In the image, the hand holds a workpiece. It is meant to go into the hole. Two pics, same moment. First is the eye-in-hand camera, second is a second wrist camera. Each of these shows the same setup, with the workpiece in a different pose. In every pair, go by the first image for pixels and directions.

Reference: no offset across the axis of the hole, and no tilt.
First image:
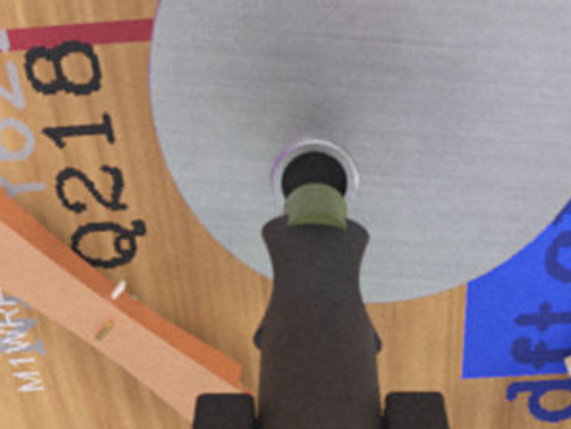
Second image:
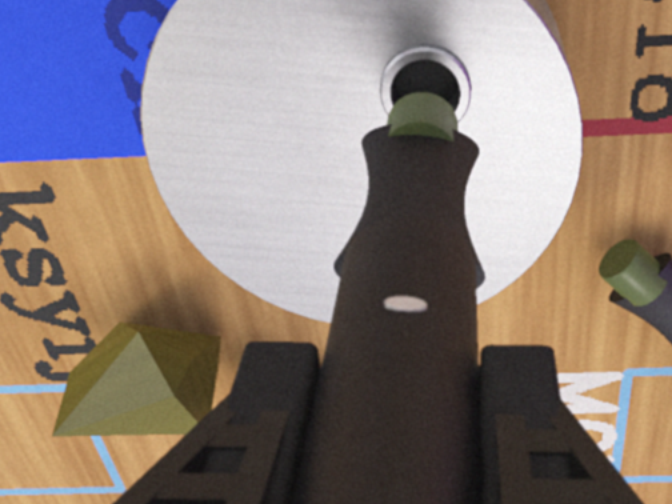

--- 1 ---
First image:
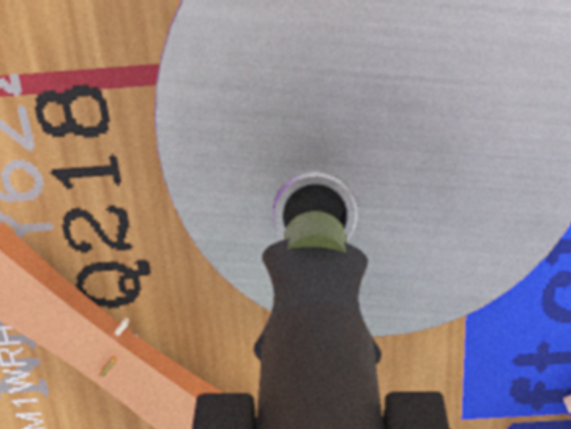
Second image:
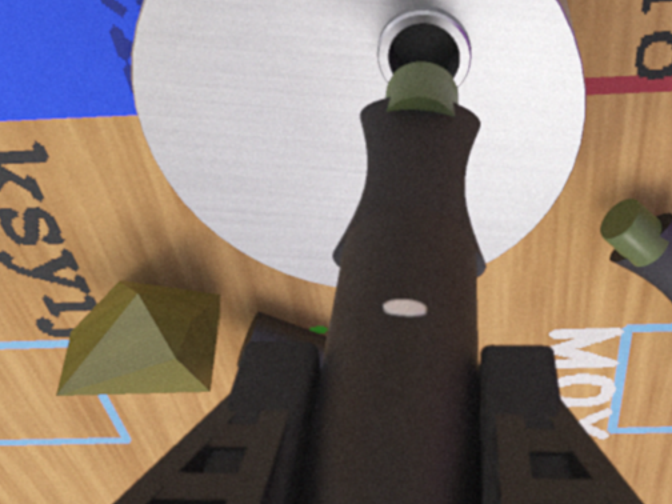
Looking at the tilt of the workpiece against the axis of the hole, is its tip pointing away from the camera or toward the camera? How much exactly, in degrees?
0°
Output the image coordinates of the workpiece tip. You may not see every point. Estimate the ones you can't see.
[314, 242]
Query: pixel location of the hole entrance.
[315, 216]

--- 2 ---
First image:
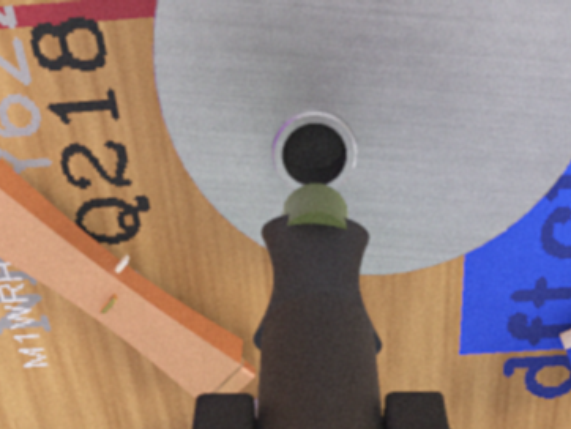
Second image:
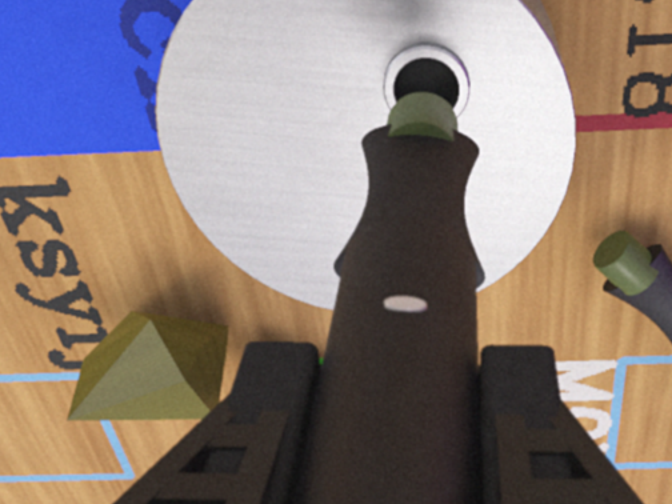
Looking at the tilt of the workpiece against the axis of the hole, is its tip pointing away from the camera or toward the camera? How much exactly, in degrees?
0°
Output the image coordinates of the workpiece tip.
[314, 214]
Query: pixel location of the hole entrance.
[314, 155]
